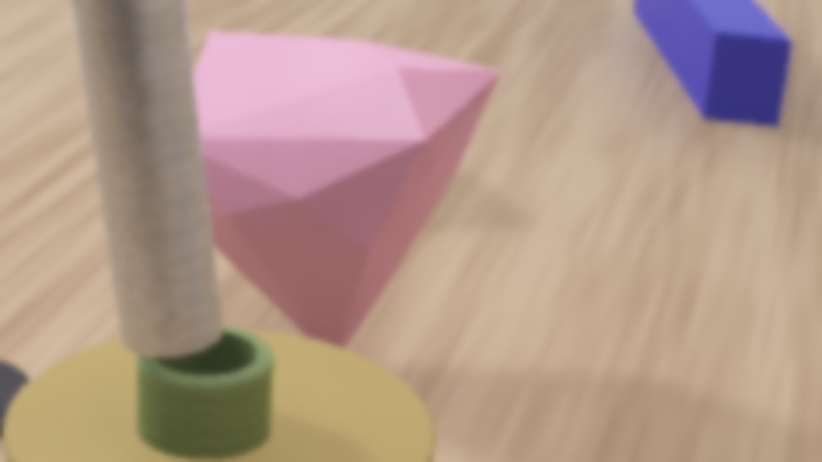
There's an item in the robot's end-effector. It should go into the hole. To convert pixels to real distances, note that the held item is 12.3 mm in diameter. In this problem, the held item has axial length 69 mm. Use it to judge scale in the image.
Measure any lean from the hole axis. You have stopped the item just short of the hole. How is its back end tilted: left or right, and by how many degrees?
Left, 7°

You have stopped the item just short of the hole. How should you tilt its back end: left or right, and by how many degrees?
Right, 7°

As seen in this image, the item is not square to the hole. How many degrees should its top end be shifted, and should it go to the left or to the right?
7 degrees, to the right

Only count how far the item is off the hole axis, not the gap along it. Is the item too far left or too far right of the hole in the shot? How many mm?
Left, 4.0 mm

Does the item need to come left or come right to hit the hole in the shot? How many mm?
Right, 4.0 mm
